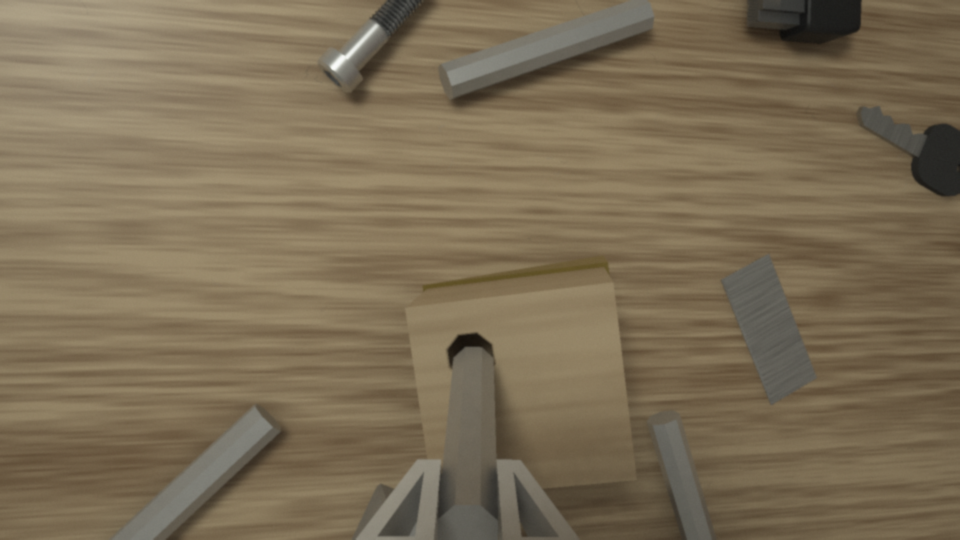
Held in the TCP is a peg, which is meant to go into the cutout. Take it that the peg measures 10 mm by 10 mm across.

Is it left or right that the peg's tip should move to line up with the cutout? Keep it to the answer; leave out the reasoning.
Left
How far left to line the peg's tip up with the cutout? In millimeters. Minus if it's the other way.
1
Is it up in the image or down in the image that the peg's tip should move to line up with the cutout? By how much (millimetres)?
Up, 2 mm
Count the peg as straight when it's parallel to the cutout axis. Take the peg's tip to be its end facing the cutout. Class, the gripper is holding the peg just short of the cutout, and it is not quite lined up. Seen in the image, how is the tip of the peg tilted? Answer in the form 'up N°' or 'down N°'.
up 10°
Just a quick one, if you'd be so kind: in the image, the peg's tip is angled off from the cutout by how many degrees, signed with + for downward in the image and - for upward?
-10°
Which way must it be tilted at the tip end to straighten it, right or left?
right
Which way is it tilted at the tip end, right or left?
left
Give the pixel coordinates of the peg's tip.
(473, 365)
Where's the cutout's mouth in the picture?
(470, 356)
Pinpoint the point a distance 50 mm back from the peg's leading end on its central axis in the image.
(469, 474)
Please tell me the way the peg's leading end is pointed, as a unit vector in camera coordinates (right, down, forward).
[0.01, -0.28, 0.96]
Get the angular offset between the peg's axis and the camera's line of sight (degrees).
24 degrees
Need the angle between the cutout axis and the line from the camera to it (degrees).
15 degrees
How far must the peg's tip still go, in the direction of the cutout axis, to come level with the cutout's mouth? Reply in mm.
Hard to tell from nearly end-on: roughly 0 to 11 mm. A side view would help.
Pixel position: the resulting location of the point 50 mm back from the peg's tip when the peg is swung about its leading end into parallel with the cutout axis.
(444, 431)
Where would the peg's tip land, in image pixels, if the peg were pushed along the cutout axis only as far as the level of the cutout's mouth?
(474, 363)
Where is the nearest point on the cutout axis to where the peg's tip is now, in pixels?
(469, 358)
